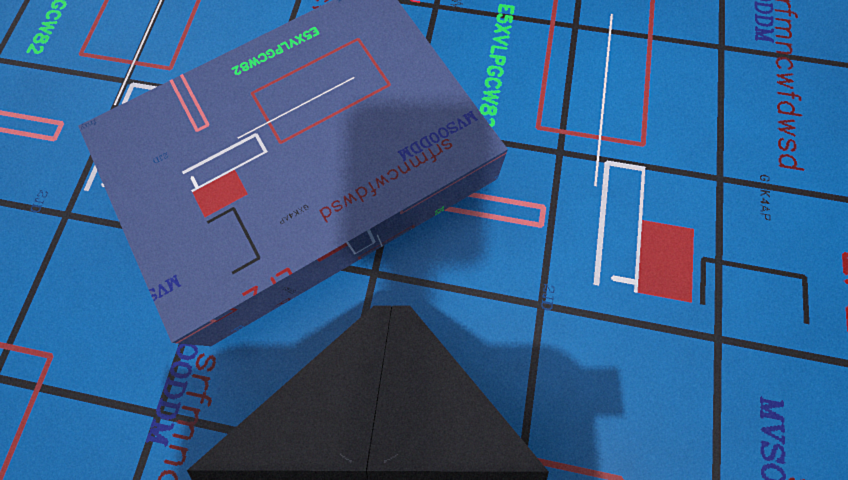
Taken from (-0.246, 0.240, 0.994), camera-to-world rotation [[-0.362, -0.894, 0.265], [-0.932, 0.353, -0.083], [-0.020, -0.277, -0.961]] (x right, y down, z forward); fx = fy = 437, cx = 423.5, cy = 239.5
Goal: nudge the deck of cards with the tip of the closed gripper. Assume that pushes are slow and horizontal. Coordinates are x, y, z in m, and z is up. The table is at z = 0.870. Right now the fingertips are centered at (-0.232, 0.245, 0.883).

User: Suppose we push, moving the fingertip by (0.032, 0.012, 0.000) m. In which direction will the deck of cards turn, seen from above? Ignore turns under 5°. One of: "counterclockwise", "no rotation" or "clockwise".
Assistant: clockwise

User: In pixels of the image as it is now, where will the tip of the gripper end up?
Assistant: (310, 221)
